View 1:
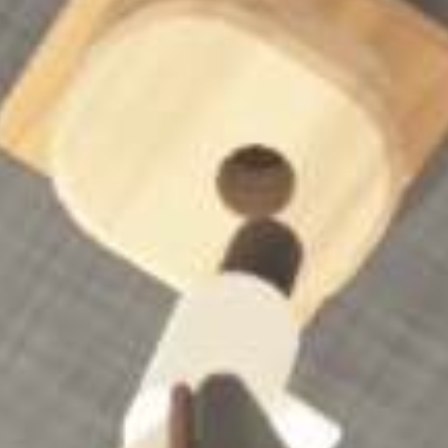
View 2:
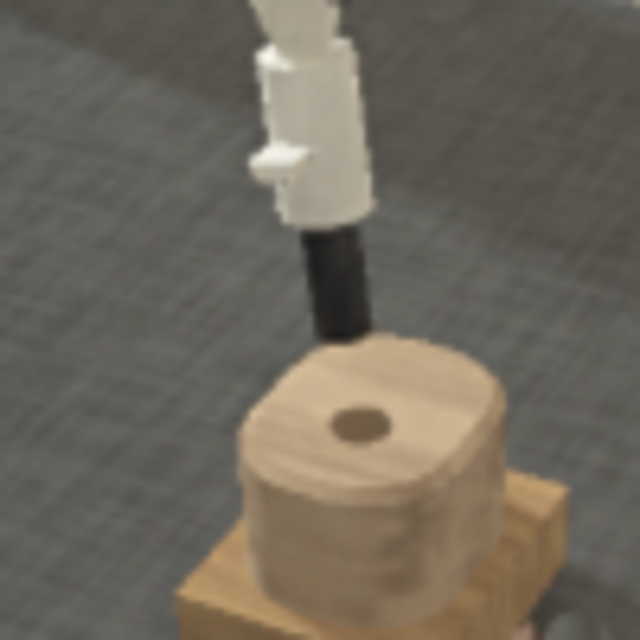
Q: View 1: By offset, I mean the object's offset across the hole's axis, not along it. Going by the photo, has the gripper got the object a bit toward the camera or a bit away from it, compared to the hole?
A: A bit away from the camera, 2 mm.
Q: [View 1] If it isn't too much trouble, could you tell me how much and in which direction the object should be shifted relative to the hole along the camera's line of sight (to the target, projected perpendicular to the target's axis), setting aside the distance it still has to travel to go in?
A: 2 mm toward the camera
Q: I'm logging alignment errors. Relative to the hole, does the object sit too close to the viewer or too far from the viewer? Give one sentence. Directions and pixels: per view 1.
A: It sits too far from the viewer.
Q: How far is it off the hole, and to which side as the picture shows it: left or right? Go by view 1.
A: 1 mm to the right
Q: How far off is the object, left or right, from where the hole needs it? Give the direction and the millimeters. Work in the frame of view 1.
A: 1 mm right
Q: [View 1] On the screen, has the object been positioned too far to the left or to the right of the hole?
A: It has been positioned too far to the right.
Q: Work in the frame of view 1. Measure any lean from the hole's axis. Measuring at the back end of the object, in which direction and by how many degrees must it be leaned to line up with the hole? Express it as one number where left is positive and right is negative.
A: -8.1°
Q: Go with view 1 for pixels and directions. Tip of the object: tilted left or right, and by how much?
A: Right by 8.1°
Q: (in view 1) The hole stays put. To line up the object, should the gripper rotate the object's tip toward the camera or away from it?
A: Rotate the tip 5.5° away from the camera.
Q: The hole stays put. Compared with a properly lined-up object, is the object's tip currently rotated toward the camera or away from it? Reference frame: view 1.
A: The tip is rotated 5.5° toward the camera.
